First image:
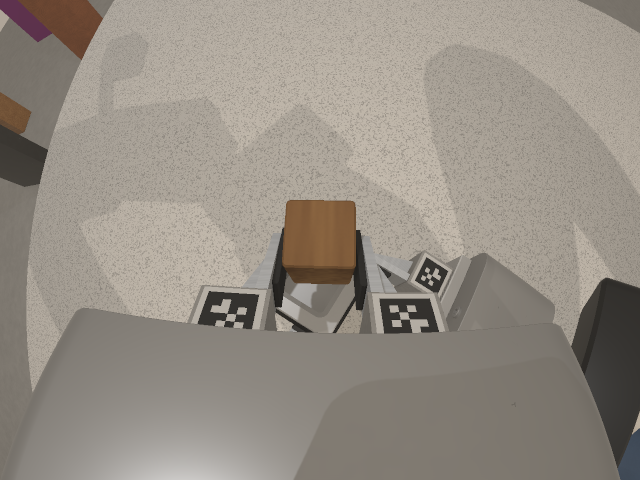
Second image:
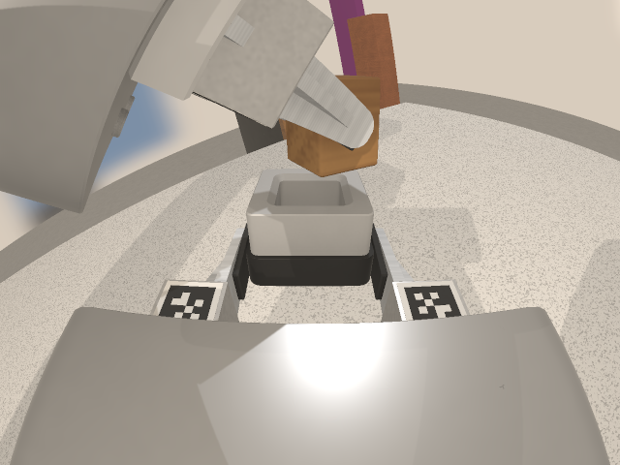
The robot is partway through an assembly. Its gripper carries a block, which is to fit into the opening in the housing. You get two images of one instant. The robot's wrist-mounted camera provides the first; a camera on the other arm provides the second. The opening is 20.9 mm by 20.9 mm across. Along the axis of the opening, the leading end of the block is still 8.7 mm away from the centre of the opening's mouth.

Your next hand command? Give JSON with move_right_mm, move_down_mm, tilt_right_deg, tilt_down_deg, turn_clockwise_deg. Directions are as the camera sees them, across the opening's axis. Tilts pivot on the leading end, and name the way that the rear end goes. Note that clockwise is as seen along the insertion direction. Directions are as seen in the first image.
{"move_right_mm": -3.7, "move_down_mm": 5.3, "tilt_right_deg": 2, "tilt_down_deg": -1, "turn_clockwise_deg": 30}

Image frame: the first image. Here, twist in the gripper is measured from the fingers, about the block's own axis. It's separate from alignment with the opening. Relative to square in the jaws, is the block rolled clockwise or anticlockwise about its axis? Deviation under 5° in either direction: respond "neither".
neither
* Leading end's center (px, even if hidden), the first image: [322, 256]
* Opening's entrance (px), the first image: [312, 276]
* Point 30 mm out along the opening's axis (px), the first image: [309, 253]
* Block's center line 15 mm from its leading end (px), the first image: [320, 243]
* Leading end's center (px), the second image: [331, 161]
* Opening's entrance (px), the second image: [309, 187]
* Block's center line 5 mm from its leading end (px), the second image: [331, 145]
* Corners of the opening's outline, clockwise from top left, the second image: [279, 175], [340, 175], [346, 202], [273, 202]
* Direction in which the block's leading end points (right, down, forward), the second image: [0.03, 0.85, 0.53]
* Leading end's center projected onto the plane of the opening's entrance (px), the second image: [330, 187]
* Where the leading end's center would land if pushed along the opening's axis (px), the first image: [322, 262]
